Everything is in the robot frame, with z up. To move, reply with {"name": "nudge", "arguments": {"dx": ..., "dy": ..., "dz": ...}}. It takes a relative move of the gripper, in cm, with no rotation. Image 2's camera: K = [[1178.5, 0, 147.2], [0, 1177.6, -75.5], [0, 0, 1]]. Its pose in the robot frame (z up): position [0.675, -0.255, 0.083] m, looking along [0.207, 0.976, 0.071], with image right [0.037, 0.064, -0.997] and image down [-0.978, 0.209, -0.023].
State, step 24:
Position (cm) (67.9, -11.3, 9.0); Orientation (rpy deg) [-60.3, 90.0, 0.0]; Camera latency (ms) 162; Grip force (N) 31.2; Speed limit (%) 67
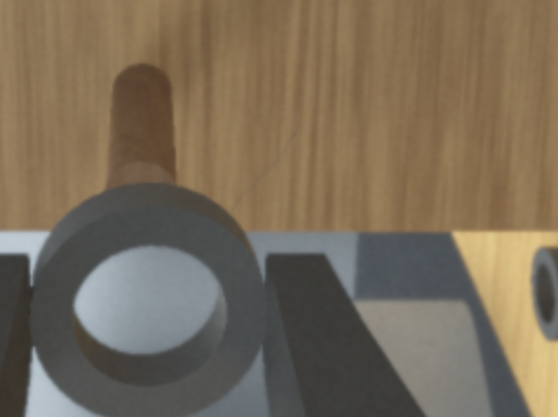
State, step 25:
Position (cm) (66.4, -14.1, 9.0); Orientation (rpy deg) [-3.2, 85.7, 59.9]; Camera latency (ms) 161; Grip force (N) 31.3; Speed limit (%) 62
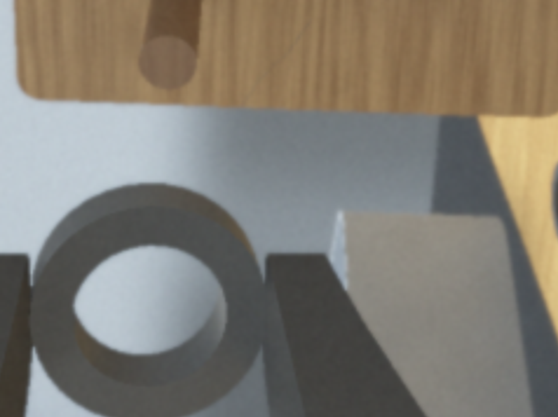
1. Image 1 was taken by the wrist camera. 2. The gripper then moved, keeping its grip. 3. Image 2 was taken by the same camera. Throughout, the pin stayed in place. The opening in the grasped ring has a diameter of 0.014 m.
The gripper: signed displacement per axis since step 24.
(-1.5, -2.8, 0.0)
